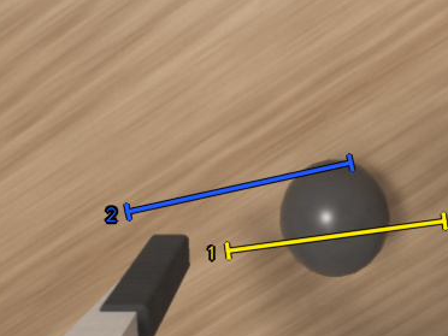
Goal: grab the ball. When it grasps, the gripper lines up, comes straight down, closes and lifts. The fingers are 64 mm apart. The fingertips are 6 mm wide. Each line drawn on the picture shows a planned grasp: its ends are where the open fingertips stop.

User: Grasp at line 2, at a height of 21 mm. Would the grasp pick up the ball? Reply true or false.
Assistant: false
